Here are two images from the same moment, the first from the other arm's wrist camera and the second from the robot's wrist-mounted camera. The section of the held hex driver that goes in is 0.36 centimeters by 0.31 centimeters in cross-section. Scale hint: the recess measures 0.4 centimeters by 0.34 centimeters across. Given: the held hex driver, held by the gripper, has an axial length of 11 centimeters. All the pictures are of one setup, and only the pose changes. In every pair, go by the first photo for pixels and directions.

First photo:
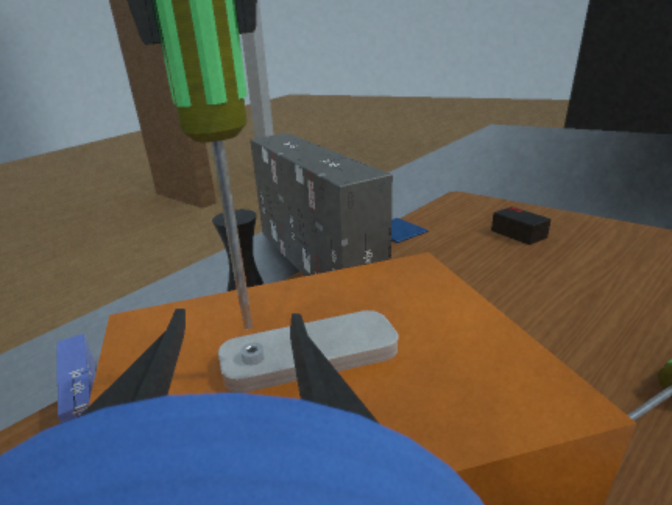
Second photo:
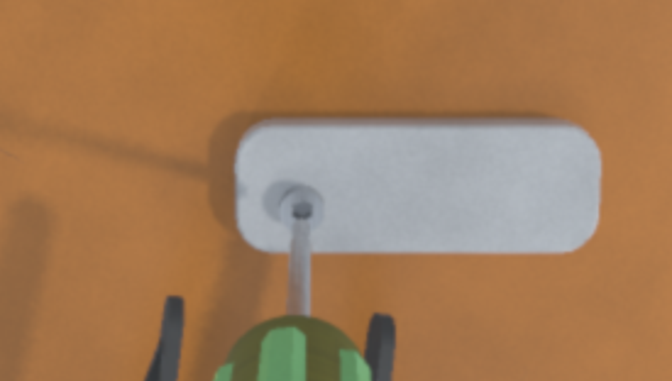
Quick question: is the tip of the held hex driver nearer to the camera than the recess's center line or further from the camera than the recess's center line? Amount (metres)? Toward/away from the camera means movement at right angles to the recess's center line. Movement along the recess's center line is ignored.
0.0000 m

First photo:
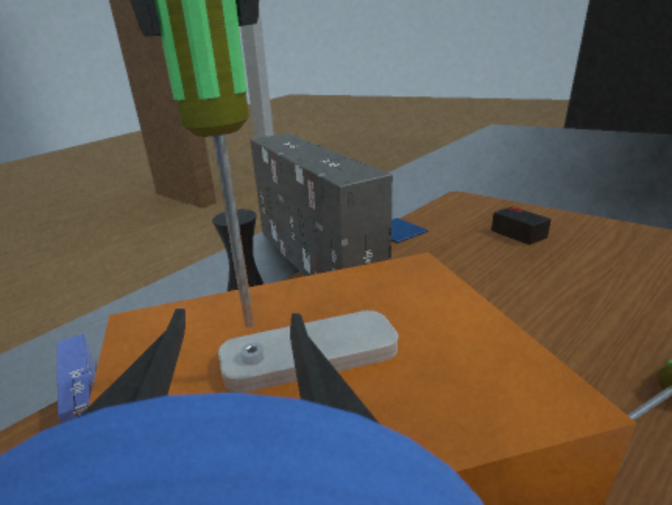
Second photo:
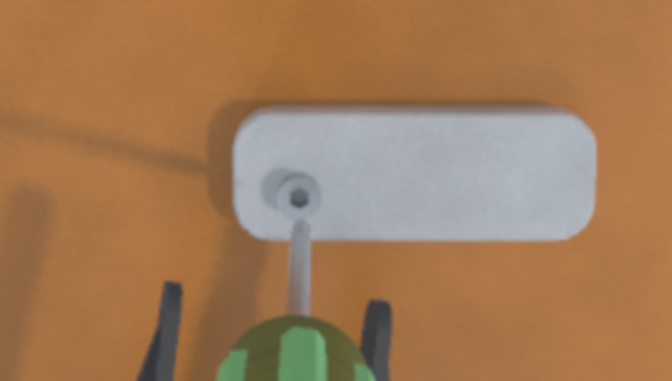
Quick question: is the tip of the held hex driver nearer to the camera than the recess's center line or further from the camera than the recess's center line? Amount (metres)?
Nearer, 0.0019 m

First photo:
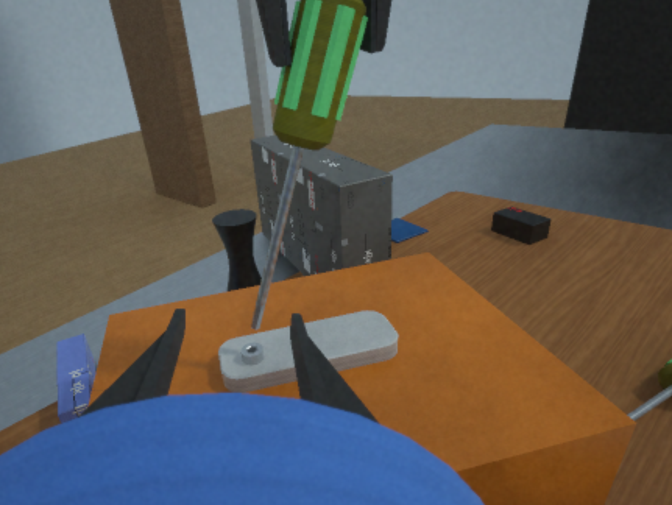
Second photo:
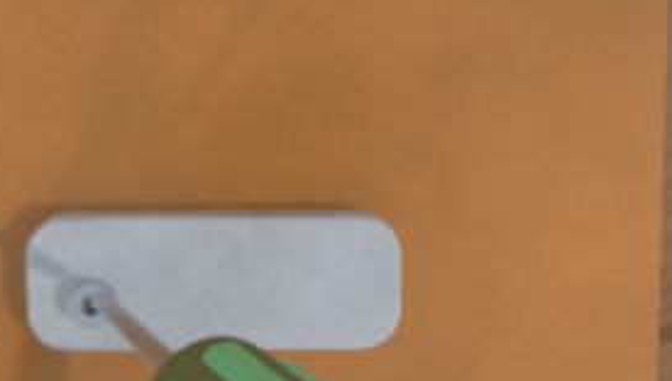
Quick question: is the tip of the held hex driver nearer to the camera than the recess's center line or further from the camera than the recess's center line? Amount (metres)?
Further, 0.0035 m

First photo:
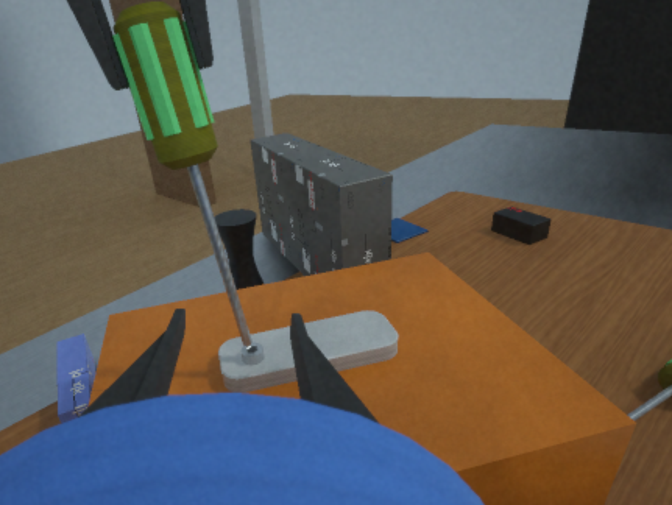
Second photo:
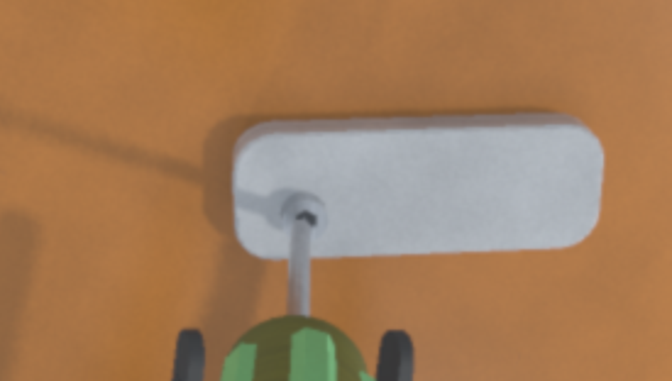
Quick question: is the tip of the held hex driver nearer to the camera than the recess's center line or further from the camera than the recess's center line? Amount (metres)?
0.0000 m
